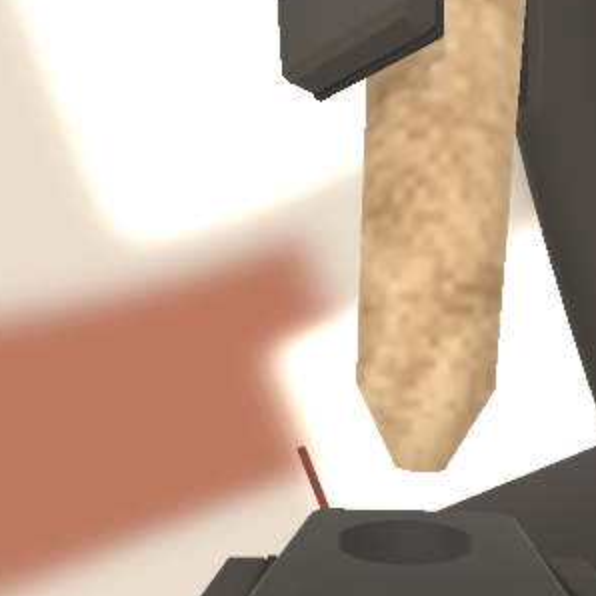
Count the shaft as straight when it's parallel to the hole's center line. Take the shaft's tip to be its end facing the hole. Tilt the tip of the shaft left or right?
Right
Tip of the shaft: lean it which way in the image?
Right
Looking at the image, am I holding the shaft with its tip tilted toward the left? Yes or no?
Yes
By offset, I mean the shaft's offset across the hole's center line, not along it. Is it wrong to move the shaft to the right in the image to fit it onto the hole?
Yes
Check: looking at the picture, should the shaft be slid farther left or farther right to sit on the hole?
Farther left
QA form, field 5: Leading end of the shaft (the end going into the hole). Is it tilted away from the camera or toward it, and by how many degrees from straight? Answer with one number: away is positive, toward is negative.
2°
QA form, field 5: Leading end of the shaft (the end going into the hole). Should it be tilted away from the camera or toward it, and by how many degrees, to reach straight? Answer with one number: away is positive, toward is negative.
-2°
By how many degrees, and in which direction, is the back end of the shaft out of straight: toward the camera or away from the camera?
2°, toward the camera
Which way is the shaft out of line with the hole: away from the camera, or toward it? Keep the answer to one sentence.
It is out of line away from the camera.
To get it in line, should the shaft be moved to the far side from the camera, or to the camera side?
To the camera side, 3 mm.
